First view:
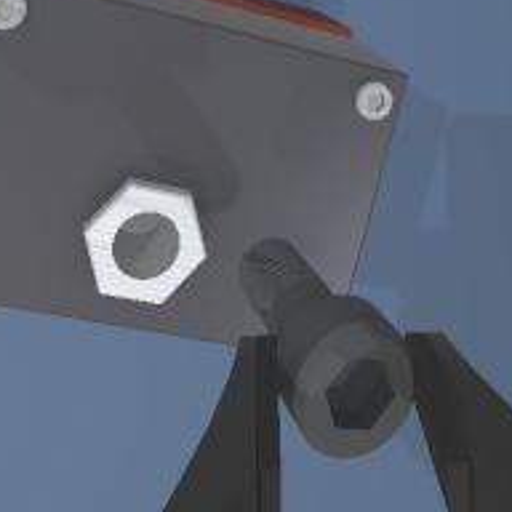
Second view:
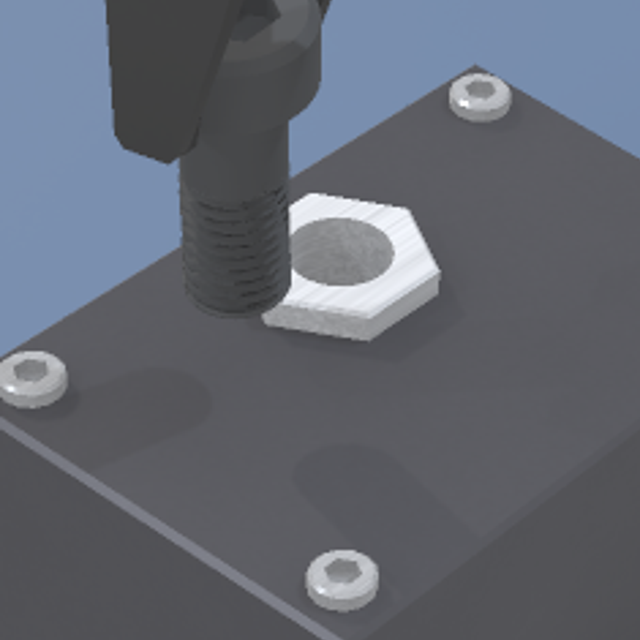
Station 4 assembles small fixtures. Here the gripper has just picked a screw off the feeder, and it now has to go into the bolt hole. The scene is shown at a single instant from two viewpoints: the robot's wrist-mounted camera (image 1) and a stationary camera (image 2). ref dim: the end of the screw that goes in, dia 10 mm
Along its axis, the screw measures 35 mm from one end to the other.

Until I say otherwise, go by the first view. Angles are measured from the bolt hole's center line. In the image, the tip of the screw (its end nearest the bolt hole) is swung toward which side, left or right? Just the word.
left

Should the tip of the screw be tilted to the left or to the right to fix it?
The tip should be tilted to the right.

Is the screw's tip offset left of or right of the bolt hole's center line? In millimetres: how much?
Right, 16.3 mm

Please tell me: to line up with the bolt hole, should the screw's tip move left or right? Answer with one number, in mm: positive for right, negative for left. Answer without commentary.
-16.3

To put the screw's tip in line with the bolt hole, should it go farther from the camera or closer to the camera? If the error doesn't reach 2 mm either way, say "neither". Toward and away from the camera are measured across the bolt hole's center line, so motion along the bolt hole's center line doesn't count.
Closer

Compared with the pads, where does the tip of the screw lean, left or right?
Left
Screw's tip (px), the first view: (268, 268)
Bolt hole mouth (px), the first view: (146, 245)
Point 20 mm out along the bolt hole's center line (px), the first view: (156, 305)
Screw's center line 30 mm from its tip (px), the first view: (344, 372)
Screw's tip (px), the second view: (237, 284)
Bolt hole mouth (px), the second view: (339, 251)
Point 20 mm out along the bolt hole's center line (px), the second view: (349, 91)
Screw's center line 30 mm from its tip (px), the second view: (231, 48)
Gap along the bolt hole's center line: 8.4 mm
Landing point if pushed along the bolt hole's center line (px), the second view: (234, 351)
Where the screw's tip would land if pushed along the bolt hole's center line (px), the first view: (257, 246)
